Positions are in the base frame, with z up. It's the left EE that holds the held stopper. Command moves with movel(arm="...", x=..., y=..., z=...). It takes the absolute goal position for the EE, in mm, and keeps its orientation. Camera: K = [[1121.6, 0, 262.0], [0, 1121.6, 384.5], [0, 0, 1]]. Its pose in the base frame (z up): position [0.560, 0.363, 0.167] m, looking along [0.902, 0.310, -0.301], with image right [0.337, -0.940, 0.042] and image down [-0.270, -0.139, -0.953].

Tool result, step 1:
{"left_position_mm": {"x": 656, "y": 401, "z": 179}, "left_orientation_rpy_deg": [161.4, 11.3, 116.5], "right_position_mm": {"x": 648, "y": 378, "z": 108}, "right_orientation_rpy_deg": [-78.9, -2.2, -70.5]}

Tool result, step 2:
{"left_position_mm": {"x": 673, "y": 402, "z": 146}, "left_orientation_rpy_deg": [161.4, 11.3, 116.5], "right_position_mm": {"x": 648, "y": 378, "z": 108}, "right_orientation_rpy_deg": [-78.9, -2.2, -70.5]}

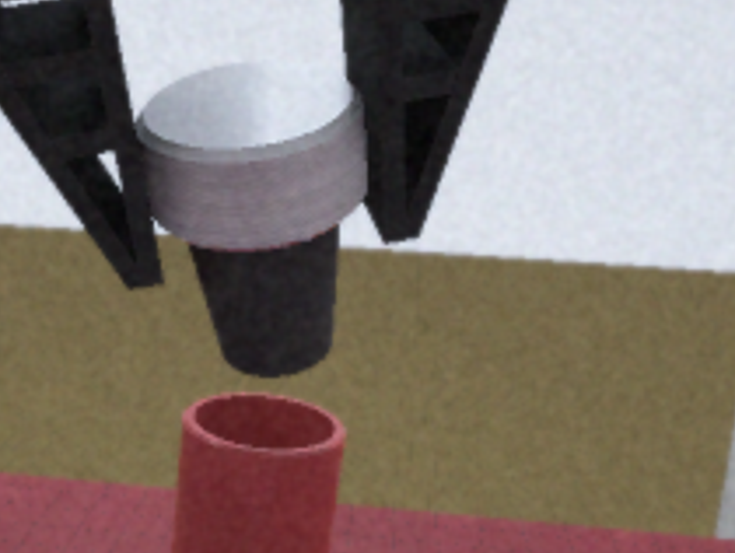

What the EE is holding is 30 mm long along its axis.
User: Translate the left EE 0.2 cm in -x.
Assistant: movel(arm="left", x=671, y=402, z=146)
